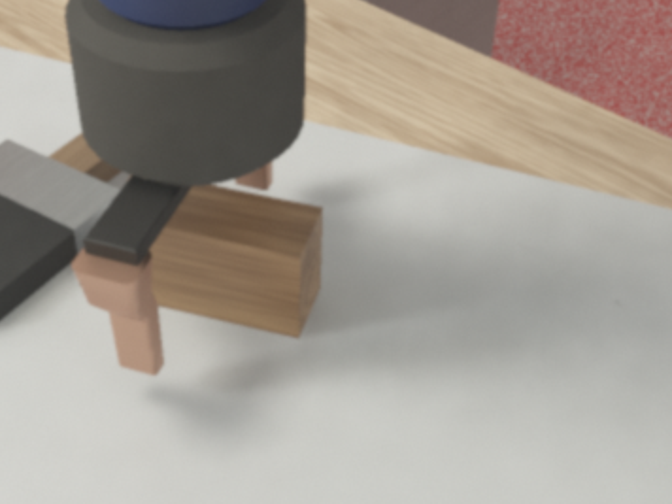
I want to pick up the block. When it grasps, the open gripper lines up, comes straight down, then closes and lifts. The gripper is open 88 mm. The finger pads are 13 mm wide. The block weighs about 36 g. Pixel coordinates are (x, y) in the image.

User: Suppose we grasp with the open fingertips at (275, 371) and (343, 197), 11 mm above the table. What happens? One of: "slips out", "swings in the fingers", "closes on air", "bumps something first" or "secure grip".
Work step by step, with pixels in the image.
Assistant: Way in: clear.
The fingers overlap it by 25 mm from their tips.
Width at the pads: 25 mm
Once gripped, the pads press on it head-on.
Weight: about 36 g
Center of mass: (216, 252), 31 mm horizontally from the middle of where it's gripped
The pads can hold that.
Answer: secure grip
